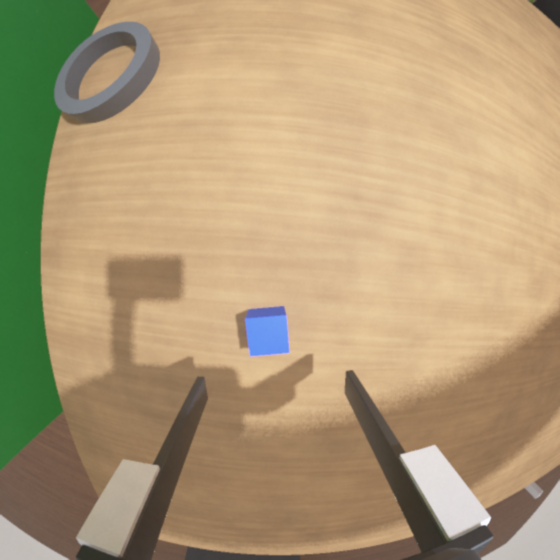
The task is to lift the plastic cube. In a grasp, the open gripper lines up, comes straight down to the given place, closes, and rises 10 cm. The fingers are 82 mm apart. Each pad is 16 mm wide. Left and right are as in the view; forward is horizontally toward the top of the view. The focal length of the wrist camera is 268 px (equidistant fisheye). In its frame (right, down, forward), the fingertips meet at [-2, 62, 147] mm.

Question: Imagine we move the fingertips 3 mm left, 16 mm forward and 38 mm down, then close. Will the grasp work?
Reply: Yes.

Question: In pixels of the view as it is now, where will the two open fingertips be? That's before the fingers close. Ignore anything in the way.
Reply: [211, 340] and [327, 336]

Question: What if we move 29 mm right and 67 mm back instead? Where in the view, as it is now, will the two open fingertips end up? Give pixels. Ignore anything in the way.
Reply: [259, 466] and [373, 454]

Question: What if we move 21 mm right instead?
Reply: [240, 389] and [376, 379]
